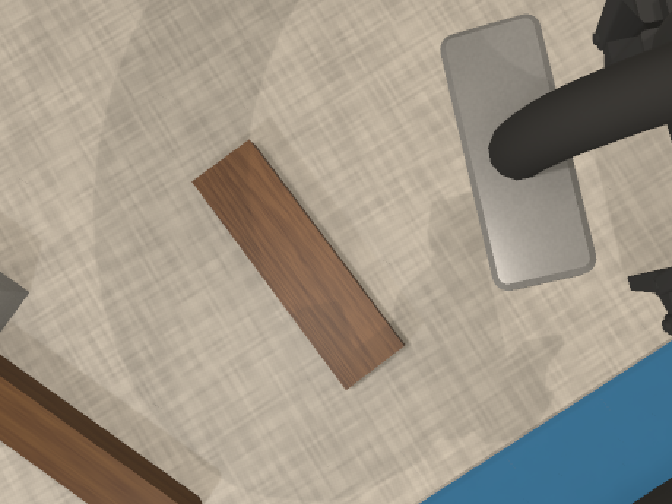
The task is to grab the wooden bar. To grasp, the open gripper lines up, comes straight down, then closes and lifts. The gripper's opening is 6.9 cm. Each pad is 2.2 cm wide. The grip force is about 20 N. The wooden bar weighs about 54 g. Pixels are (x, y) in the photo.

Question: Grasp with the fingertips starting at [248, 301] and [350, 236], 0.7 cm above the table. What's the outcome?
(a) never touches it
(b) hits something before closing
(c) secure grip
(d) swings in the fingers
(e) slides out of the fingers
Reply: c
